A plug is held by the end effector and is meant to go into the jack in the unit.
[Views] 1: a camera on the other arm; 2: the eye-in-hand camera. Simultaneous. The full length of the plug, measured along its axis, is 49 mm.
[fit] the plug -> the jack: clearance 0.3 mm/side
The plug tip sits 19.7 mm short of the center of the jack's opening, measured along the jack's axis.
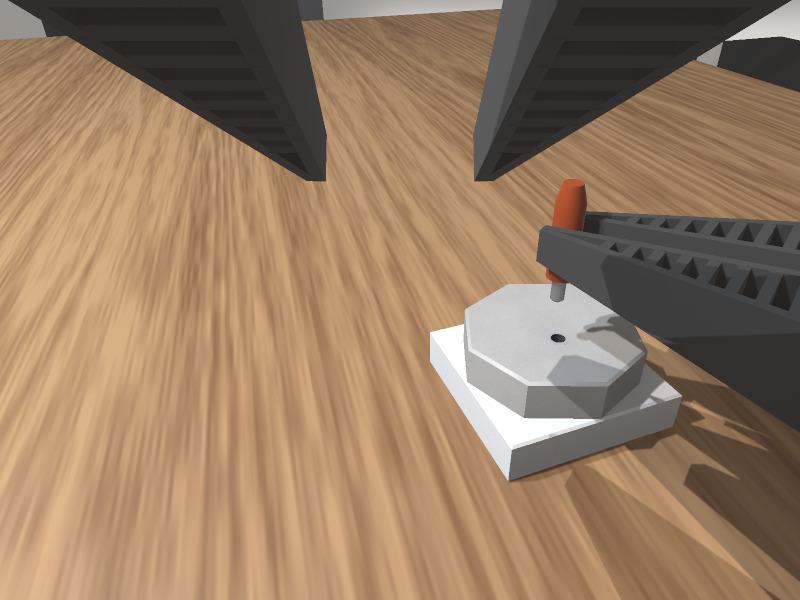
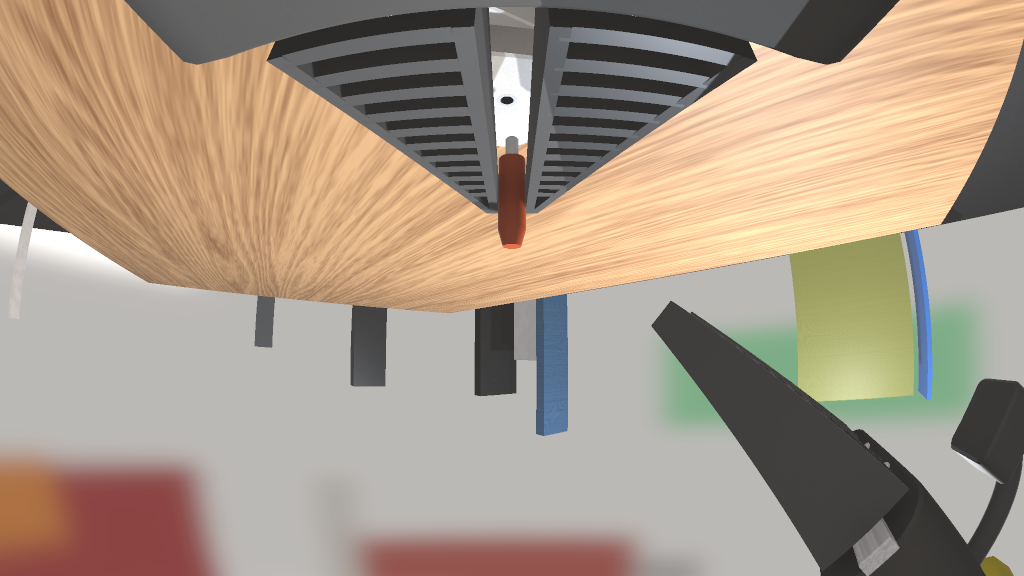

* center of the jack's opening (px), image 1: [558, 338]
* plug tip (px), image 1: [556, 299]
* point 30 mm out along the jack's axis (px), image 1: [567, 276]
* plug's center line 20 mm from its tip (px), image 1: [563, 255]
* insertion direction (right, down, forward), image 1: [0.02, 0.83, 0.55]
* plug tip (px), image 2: [512, 138]
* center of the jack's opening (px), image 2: [507, 100]
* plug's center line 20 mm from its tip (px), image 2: [512, 178]
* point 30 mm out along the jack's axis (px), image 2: [506, 156]
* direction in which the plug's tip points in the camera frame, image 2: [0.00, -0.99, 0.17]
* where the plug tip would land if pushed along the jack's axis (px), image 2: [512, 103]
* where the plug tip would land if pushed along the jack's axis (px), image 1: [550, 339]
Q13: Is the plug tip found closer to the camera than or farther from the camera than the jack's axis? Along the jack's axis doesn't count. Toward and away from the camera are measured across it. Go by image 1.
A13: closer
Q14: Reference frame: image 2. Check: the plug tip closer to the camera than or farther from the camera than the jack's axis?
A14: farther
